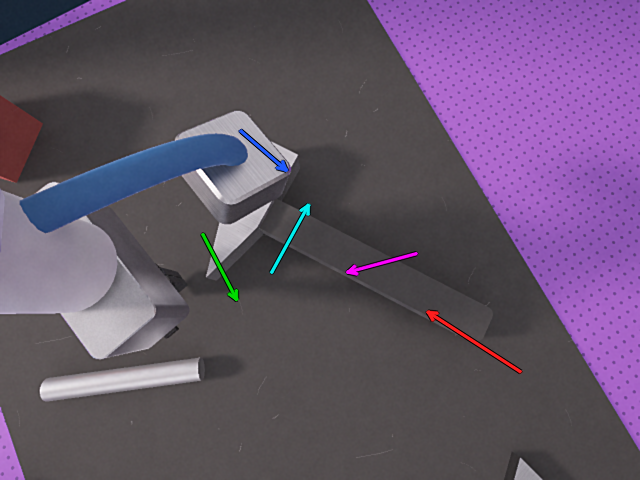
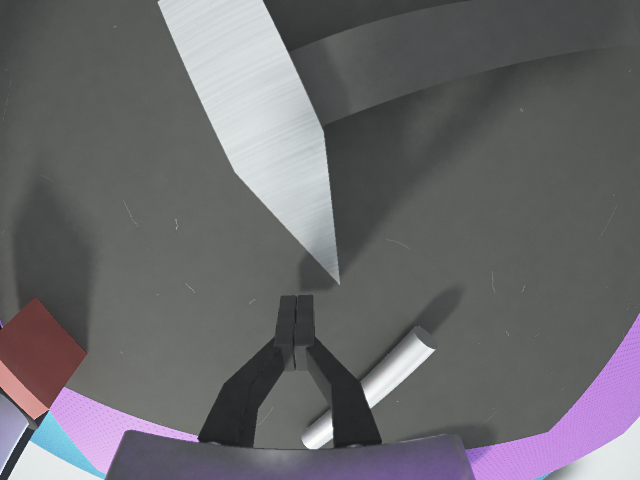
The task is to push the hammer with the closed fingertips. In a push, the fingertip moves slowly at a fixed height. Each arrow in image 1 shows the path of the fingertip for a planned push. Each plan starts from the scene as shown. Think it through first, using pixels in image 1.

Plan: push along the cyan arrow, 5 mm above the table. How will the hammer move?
Center of mass: (266, 208)
Path: (271, 272) to (308, 205)
Looking along the push, its line passes 27 mm right of the center of mass.
Pushing on the right turns it counterclockwise.
Answer: It slides, and turns counterclockwise by about 40° (seen from above).

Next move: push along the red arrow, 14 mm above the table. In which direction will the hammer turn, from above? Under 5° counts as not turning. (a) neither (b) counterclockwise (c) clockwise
Center of mass: (266, 208)
Path: (520, 371) to (428, 312)
Looking along the push, its line passes 1 mm right of the center of mass.
That leaves almost no lever to turn it.
Answer: a
